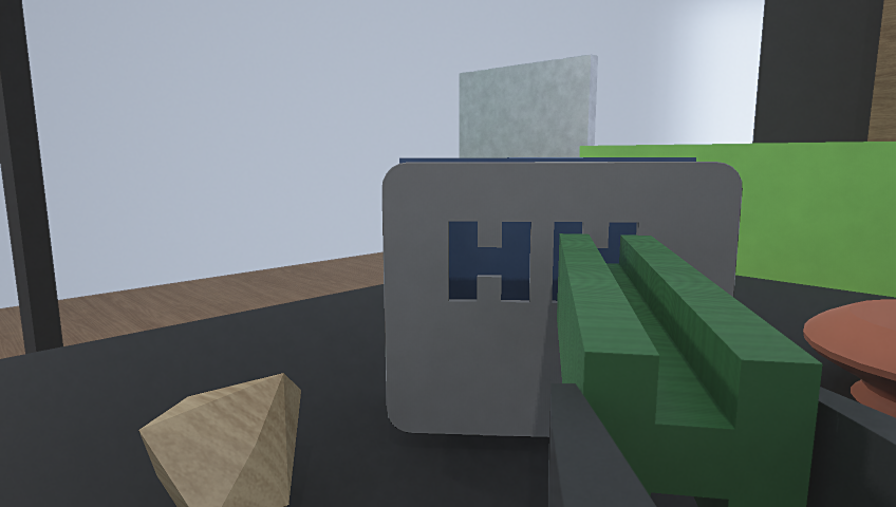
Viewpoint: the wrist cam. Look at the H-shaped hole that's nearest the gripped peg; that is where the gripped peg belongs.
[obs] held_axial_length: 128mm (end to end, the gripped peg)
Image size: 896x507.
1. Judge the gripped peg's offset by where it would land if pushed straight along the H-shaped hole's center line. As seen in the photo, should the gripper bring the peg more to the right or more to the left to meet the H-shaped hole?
It should bring it more to the right.
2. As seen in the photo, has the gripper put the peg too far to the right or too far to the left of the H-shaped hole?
It has put it too far to the left.
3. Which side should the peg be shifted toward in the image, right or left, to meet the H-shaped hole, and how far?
Right, 0.9 mm
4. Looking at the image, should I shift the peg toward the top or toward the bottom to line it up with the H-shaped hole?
Shift it toward the top of the image.
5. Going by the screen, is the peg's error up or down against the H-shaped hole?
The error is down on the screen.
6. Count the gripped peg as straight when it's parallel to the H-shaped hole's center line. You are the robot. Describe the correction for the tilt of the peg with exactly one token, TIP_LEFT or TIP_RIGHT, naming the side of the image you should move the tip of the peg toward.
TIP_LEFT
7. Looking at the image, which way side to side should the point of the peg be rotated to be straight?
Left
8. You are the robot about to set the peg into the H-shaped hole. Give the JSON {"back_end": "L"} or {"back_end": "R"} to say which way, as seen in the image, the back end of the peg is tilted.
{"back_end": "L"}
